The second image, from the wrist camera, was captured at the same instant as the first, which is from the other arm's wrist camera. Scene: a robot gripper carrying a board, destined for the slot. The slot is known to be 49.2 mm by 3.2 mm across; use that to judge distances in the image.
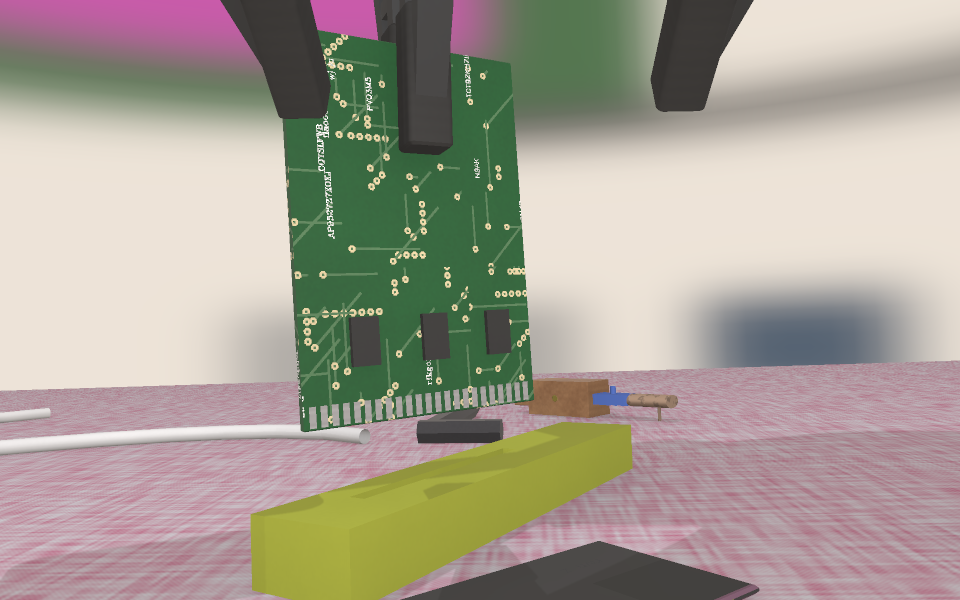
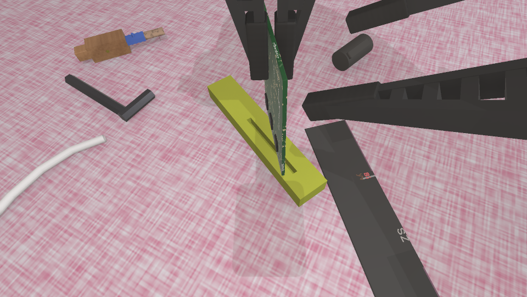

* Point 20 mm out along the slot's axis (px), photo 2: [269, 123]
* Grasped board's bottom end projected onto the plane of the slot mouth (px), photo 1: [430, 474]
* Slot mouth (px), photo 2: [270, 143]
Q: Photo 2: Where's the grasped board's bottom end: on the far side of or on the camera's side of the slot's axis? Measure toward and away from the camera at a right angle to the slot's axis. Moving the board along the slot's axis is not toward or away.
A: Camera's side
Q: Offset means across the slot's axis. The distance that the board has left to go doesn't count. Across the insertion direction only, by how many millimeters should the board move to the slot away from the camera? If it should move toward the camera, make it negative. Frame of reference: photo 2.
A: +3.8 mm
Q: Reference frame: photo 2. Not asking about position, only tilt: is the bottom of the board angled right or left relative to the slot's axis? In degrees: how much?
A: Right, 1°
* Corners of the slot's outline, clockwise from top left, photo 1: [349, 497], [502, 448], [515, 449], [364, 498]
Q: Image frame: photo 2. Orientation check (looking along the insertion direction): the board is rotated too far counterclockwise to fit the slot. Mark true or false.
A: False
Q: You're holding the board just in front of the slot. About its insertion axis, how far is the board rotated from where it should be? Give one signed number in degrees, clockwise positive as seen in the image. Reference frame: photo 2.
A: +25°
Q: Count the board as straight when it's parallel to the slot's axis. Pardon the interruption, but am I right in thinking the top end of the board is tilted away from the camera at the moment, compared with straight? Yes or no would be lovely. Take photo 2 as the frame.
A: No
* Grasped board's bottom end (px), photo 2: [274, 138]
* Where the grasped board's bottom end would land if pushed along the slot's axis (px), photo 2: [274, 148]
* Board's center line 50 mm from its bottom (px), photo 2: [272, 72]
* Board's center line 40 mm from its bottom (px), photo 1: [414, 198]
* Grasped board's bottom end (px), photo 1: [428, 414]
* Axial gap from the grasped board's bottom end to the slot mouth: 10.9 mm
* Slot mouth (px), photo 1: [444, 469]
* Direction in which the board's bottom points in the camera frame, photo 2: [0.04, 0.52, 0.85]
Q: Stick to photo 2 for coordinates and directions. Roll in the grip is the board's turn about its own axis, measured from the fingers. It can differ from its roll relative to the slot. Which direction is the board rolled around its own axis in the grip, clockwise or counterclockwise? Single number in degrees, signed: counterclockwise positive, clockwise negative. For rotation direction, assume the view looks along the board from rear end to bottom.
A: 10
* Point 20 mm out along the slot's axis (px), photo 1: [440, 363]
